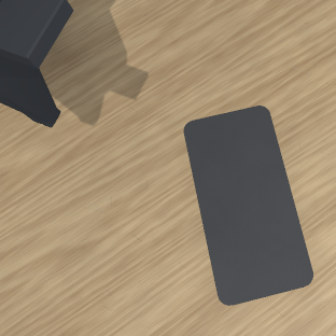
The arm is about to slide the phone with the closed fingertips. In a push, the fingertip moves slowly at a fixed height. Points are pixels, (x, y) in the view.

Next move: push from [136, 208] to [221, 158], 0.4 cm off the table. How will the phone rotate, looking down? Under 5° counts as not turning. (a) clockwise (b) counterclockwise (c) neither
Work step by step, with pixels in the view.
In the view, it goes mostly right.
The center of mass is at [245, 200].
The push's line passes above the center of mass.
Pushing right, above the center of mass, turns it clockwise.
Answer: a
